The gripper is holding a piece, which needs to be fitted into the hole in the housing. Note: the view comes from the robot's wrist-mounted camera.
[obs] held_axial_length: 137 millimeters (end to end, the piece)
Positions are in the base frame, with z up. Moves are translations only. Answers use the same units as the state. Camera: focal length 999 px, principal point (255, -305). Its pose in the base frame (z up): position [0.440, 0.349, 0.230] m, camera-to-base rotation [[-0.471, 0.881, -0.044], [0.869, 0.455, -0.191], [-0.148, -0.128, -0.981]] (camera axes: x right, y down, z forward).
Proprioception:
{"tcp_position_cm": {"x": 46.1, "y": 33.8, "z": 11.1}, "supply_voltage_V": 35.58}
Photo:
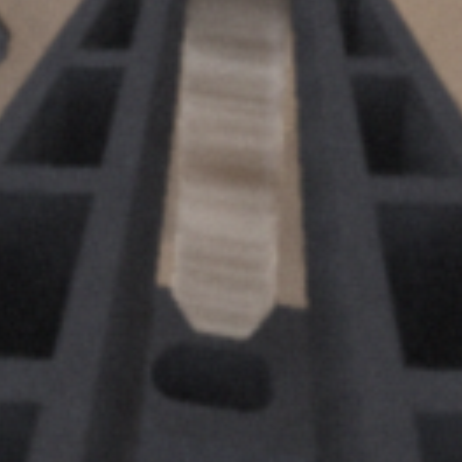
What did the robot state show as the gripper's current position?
{"x": 46.1, "y": 33.8, "z": 11.1}
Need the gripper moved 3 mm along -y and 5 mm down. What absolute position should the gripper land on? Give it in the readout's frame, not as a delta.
{"x": 46.1, "y": 33.5, "z": 10.6}
